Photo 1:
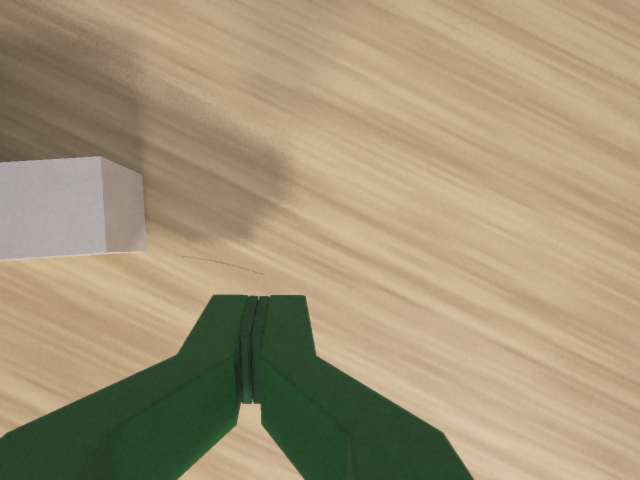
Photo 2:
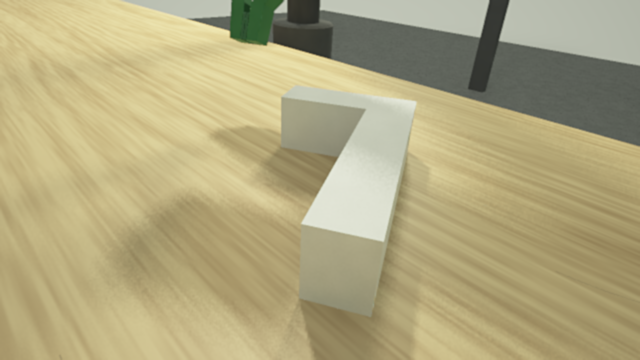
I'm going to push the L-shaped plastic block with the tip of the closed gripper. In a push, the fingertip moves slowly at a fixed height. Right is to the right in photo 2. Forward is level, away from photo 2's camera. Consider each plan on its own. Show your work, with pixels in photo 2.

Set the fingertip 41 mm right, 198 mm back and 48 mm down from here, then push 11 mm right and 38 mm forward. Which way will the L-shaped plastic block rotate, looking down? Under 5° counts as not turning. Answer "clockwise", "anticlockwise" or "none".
Center of mass: (358, 157)
Path: (286, 339) to (321, 256)
The line of the push goes through the center of mass.
That leaves almost no lever to turn it.
Answer: none

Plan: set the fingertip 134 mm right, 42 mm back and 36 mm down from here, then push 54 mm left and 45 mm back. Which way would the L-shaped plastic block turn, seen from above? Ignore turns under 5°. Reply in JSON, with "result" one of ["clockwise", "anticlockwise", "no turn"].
Center of mass: (358, 157)
Path: (449, 123) to (374, 150)
Looking along the push, its line passes 2 mm right of the center of mass.
The fingertip meets that side 56° from head-on, so it slides along it, and the force ends up right of the center of mass.
That turns it counterclockwise.
Answer: {"result": "anticlockwise"}

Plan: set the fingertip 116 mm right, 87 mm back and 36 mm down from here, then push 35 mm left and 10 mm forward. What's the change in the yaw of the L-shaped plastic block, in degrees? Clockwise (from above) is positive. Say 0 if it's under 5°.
Center of mass: (358, 157)
Path: (441, 153) to (375, 142)
Looking along the push, its line passes 23 mm right of the center of mass.
Pushing on the right turns it counterclockwise.
Answer: -19

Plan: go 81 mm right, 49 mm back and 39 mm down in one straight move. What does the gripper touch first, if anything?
Path of the gripper's tip: (248, 42) to (368, 127)
Height above the table: 52 mm to 13 mm
After 56 mm, a finger hits the L-shaped plastic block at (324, 89).
Answer: The L-shaped plastic block

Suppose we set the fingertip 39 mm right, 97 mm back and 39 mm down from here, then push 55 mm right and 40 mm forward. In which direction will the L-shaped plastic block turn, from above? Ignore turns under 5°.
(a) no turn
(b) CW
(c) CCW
Center of mass: (358, 157)
Path: (296, 161) to (391, 135)
Looking along the push, its line passes 19 mm left of the center of mass.
Pushing on the left turns it clockwise.
Answer: b

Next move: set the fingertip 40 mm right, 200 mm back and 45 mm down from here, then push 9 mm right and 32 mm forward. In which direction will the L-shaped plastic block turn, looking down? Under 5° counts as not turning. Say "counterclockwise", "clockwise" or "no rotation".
Center of mass: (358, 157)
Path: (282, 340) to (314, 266)
The line of the push goes through the center of mass.
That leaves almost no lever to turn it.
Answer: no rotation
